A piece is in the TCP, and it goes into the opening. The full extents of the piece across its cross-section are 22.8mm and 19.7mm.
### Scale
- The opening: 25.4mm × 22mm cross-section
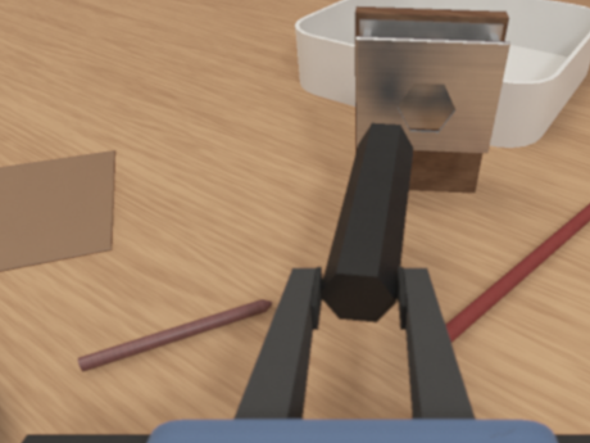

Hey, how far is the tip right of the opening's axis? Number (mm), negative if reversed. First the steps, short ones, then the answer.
Tip at [385, 146], opening at [426, 108]
Gap along the axis ≈ 24.3 mm
Pushed straight in, it lands at [387, 118]
Its miss has a component of 39.1 px left
Scale that way ≈ 2.29 px/mm
Offset = 39.1 / 2.29 = 17.1 mm
Answer: -17.1

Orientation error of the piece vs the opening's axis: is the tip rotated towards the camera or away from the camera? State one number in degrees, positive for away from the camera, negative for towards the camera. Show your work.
Tip at [385, 146]
50 mm back along its center line: [371, 223]
If it were straight, that would be at [380, 221]
The difference has a component of 1.8 px away from the camera
At about 2.37 px/mm, that's 1.8 / 2.37 = 0.8 mm
Its tail end leans asin(0.8 / 50) = 1° that way, so its tip points towards the camera
Answer: -1

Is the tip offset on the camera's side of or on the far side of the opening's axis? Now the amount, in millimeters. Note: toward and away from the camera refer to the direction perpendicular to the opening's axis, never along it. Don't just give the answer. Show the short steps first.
Tip at [385, 146], opening at [426, 108]
Gap along the axis ≈ 24.3 mm
Pushed straight in, it lands at [387, 118]
Its miss has a component of 8.8 px away from the camera
Scale that way ≈ 2.16 px/mm
Offset = 8.8 / 2.16 = 4.1 mm
Answer: 4.1 mm to the far side

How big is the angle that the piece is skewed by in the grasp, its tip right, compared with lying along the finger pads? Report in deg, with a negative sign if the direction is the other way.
7

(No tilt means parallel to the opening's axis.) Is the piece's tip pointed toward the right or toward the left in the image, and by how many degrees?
Toward the right, 4°

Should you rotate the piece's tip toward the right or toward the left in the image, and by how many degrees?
Toward the left, 4°

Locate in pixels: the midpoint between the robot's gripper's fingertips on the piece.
[360, 278]

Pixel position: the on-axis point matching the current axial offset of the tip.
[428, 136]
